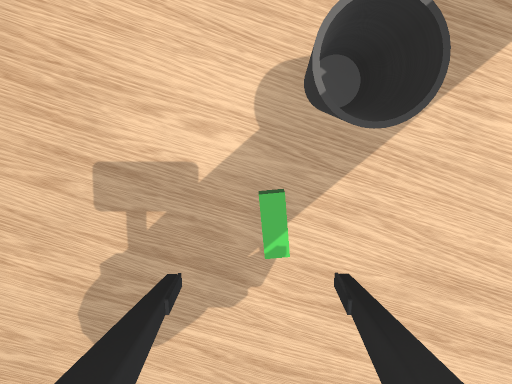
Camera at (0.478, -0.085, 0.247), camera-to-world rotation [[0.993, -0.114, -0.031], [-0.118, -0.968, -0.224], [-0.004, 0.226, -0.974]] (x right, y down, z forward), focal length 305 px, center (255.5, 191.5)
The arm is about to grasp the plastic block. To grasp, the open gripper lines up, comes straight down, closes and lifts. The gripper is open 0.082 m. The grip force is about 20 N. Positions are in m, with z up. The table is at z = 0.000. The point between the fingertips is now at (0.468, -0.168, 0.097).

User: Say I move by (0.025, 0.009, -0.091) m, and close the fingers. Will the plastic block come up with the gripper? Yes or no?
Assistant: Yes

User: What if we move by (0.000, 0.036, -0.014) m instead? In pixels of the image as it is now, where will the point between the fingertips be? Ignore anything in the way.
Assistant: (250, 208)

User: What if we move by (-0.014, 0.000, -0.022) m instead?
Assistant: (234, 263)
